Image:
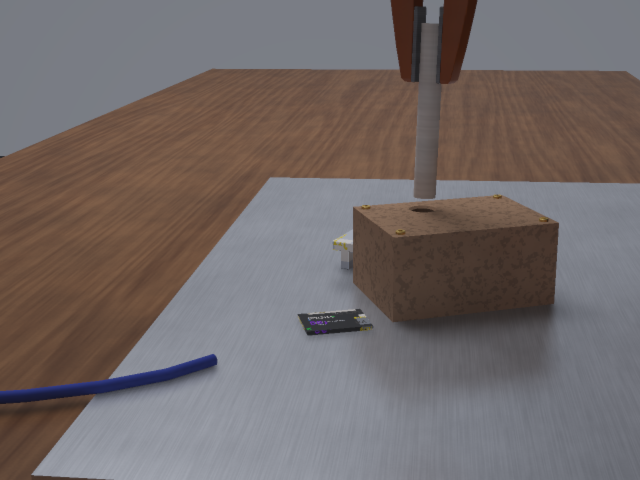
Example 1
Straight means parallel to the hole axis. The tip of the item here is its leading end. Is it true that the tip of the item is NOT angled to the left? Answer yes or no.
no
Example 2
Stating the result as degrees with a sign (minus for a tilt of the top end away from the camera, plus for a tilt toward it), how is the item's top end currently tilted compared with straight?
-3.2°
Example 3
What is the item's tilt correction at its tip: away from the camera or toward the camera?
The tip needs 3.2° away from the camera.
